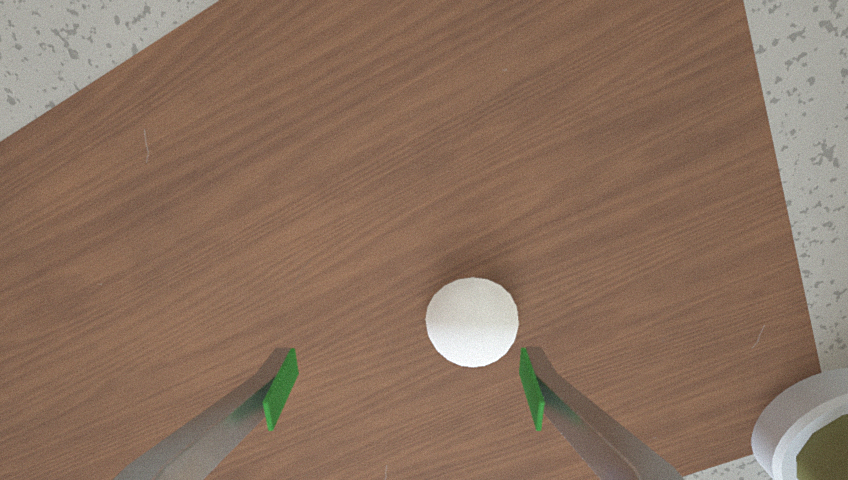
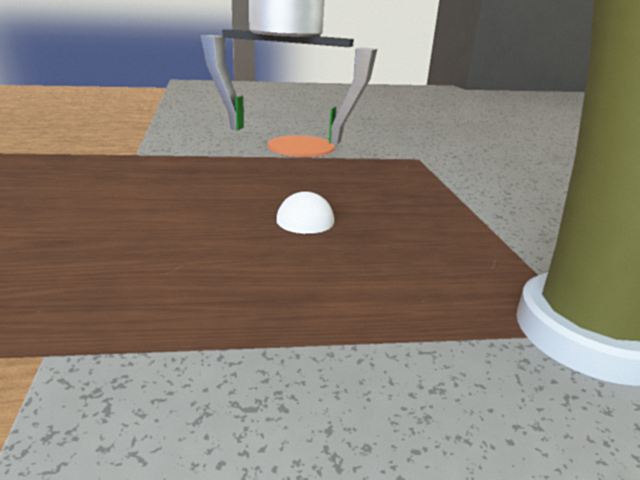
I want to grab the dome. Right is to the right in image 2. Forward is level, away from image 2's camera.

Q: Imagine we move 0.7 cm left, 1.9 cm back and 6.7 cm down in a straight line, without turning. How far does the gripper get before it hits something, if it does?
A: About 4.9 cm
